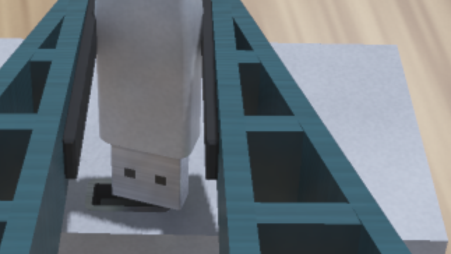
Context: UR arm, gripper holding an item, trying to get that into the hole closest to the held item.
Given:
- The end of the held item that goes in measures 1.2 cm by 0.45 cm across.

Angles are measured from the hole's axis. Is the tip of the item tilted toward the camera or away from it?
toward
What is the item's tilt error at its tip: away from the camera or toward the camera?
The tip is off by 6.6° toward the camera.
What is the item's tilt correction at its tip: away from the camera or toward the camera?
The tip needs 6.6° away from the camera.
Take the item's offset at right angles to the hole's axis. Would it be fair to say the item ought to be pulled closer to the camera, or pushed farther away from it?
pushed
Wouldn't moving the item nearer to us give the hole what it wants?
No
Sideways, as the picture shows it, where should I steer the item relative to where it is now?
Further left
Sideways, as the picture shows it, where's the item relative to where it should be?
Too far right
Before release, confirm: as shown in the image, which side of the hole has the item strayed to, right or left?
Right
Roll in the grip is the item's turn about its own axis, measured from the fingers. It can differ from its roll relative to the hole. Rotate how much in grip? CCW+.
+18.0°
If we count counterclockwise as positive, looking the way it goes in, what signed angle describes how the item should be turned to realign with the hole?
16.2°
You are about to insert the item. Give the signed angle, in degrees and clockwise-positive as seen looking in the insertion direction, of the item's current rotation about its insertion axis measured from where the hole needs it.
+16.2°
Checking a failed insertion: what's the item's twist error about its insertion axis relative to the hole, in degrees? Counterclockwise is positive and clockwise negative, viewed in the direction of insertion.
-16.2°
